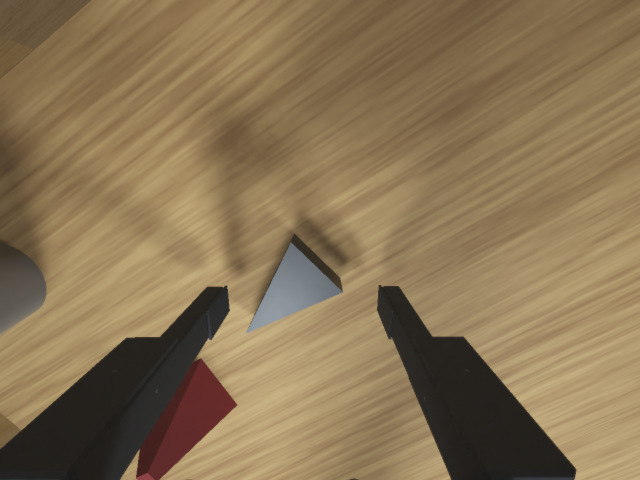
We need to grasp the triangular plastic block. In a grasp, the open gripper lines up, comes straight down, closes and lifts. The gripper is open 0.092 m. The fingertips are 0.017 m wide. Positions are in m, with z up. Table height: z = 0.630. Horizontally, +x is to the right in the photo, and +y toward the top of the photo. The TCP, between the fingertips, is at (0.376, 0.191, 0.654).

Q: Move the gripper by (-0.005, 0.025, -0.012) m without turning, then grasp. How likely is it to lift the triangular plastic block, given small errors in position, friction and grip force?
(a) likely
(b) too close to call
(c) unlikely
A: b

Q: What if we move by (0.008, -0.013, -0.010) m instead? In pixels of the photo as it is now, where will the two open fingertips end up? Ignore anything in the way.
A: (248, 308) and (385, 308)

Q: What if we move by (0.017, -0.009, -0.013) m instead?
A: (261, 300) and (397, 300)

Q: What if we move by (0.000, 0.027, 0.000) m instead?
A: (224, 256) and (380, 255)

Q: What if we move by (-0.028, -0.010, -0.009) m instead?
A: (192, 305) and (331, 305)

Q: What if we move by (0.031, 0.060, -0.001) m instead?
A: (274, 200) and (438, 200)

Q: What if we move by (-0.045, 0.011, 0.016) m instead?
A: (136, 293) and (303, 292)
